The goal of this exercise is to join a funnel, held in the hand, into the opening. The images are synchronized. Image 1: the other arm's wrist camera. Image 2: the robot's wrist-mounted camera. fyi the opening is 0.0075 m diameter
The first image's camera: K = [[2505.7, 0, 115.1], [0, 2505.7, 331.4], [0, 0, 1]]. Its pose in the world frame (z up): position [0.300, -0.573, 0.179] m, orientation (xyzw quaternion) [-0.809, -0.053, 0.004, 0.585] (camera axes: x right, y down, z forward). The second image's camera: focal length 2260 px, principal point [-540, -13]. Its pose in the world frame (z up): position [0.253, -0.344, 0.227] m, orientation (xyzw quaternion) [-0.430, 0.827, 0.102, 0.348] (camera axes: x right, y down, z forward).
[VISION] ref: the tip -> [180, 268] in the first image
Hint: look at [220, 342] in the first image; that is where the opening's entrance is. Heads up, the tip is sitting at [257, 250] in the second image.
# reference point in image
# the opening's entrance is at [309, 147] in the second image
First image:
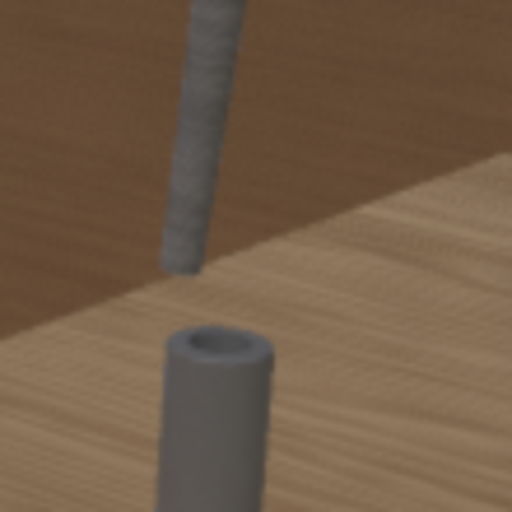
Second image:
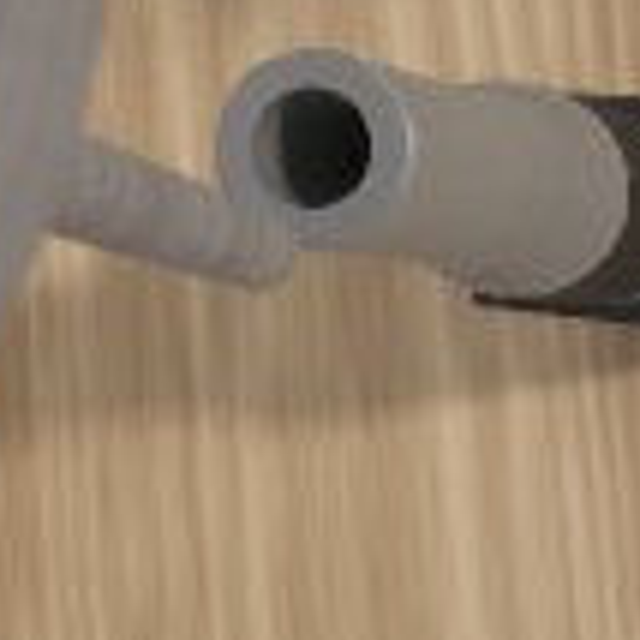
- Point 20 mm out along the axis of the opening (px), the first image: [232, 170]
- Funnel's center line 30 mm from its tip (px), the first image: [218, 11]
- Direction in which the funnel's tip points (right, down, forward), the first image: [-0.12, 0.92, 0.37]
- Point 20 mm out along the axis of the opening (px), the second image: [167, 118]
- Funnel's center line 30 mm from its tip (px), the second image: [12, 164]
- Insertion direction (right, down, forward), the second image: [0.66, 0.13, 0.74]
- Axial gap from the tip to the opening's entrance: 0.0070 m
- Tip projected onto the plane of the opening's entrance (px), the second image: [303, 256]
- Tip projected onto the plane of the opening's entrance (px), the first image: [176, 327]
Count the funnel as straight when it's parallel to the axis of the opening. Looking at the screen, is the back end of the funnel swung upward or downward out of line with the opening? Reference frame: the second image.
upward
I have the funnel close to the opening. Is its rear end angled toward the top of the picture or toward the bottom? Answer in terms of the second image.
Top
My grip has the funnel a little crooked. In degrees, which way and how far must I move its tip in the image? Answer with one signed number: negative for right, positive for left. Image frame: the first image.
-4°
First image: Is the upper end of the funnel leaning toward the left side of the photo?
No
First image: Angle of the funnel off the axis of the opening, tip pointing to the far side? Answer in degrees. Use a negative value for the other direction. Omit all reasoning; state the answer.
3
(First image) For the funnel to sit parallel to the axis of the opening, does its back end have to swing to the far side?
Yes
